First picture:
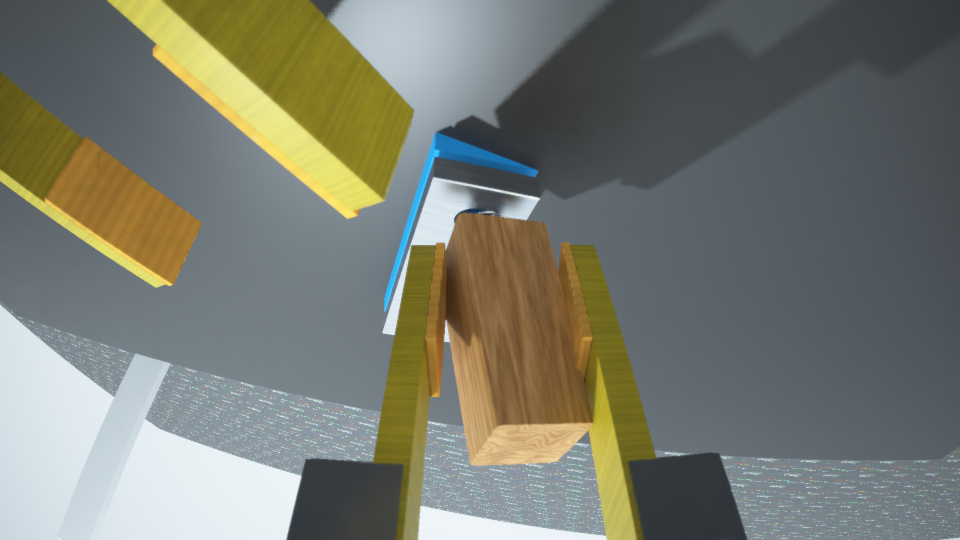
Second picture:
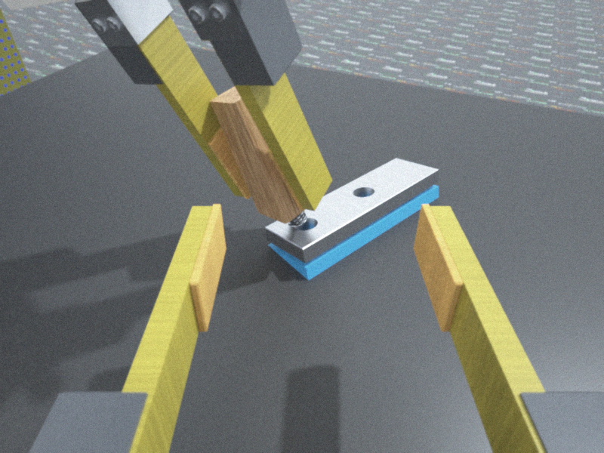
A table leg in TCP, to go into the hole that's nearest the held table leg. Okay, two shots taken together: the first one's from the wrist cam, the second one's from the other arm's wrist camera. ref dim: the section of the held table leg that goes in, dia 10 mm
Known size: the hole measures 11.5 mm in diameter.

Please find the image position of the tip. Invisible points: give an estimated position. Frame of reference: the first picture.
(485, 222)
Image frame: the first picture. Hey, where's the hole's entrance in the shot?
(474, 221)
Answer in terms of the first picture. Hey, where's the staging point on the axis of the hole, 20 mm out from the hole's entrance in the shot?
(473, 281)
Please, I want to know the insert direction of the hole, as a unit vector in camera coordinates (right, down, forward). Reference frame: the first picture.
[0.00, -0.85, 0.53]
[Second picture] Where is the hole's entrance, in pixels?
(305, 224)
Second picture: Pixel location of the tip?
(297, 221)
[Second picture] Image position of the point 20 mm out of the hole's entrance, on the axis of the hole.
(299, 186)
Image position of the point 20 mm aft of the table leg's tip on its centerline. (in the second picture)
(282, 186)
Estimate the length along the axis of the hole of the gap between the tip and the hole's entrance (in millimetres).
1.9
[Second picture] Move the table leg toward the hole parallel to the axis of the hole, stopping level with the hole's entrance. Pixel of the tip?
(298, 224)
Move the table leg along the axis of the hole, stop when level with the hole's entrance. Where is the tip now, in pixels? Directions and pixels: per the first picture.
(485, 217)
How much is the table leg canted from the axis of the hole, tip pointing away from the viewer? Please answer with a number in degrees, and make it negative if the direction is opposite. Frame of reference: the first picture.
8.6
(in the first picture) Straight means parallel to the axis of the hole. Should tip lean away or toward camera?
toward
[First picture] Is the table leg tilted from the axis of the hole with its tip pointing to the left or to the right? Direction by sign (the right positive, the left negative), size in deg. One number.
-7.6
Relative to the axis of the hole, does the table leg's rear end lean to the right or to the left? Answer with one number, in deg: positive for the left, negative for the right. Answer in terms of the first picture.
-7.6
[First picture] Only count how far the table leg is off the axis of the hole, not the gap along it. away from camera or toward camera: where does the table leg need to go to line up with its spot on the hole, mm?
away from camera, 1.7 mm
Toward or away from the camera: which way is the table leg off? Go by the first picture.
Toward the camera
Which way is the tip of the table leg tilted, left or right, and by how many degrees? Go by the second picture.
Right, 11.4 degrees
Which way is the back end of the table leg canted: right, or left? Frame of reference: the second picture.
It's canted left.
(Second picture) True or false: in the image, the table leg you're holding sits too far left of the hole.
True
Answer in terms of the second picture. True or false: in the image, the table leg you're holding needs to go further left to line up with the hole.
False
